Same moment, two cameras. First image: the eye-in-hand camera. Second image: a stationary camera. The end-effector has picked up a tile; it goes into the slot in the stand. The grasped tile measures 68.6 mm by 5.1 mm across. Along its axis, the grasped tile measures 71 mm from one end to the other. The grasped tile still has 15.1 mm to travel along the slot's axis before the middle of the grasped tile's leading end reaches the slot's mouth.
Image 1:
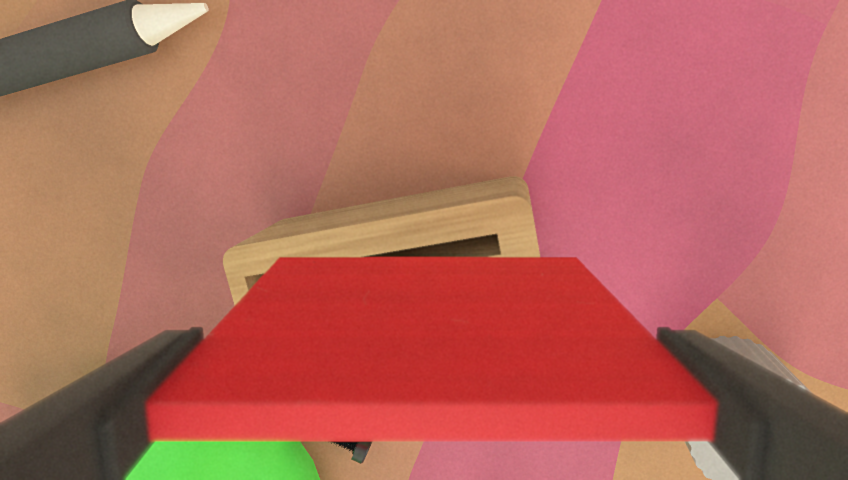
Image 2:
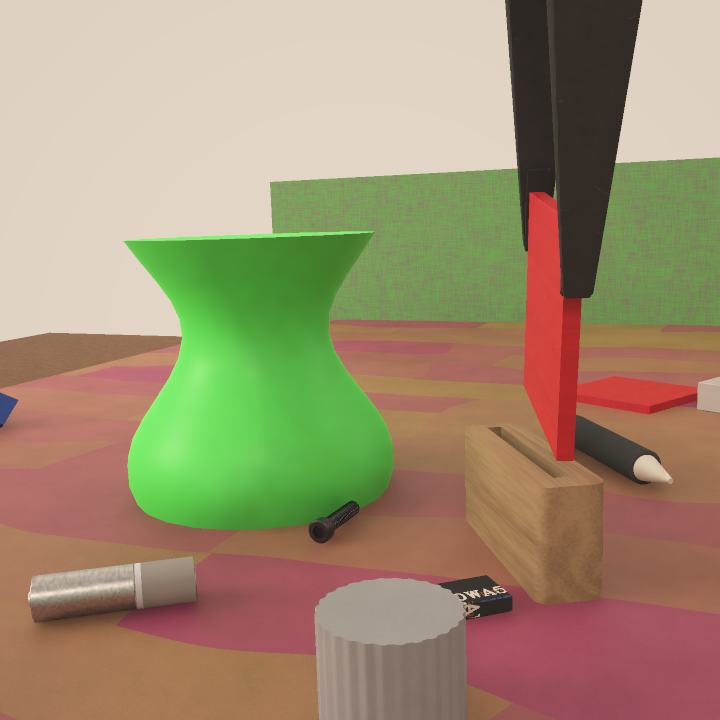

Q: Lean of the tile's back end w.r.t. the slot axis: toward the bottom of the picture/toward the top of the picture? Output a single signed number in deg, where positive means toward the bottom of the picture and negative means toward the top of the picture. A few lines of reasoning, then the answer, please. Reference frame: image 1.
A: Leading end at x=427, y=267
50 mm back along its center line: x=429, y=353
If it were straight, that would be at x=385, y=355
The difference has a component of 3.8 px toward the top of the picture
At about 6.03 px/mm, that's 3.8 / 6.03 = 0.6 mm
Its back end leans asin(0.6 / 50) = 1° that way, so its leading end points toward the bottom of the picture
So: -1

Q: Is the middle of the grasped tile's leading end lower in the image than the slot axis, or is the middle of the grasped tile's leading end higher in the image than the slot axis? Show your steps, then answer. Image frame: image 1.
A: Leading end at x=427, y=267, slot at x=368, y=266
Gap along the axis ≈ 15.1 mm
Pushed straight in, it lands at x=435, y=251
Its miss has a component of 17.3 px toward the top of the picture
Scale that way ≈ 3.73 px/mm
Offset = 17.3 / 3.73 = 4.6 mm
So: higher

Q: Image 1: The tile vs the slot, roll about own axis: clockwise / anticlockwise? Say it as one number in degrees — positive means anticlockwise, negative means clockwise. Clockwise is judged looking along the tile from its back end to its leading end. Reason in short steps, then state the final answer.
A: Across its leading end, its midline runs from x=280, y=267 to x=575, y=267
Matched to the slot, that would run from x=285, y=296 to x=573, y=238
So it's rolled about 12° clockwise
So: -12

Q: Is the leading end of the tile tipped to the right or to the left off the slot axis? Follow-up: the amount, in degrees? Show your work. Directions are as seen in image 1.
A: Leading end at x=427, y=267
50 mm back along its center line: x=429, y=353
If it were straight, that would be at x=385, y=355
The difference has a component of 43.7 px to the right
At about 6.41 px/mm, that's 43.7 / 6.41 = 6.8 mm
Its back end leans asin(6.8 / 50) = 8° that way, so its leading end points to the left
So: 8° left
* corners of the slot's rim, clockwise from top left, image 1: x=244, y=276, x=497, y=233, x=501, y=254, x=249, y=296
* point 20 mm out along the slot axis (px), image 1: x=349, y=289
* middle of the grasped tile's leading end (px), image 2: x=545, y=419
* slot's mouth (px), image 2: x=524, y=449
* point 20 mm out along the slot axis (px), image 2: x=524, y=394
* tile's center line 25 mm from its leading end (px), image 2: x=548, y=347
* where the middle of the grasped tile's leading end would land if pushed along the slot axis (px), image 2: x=545, y=463
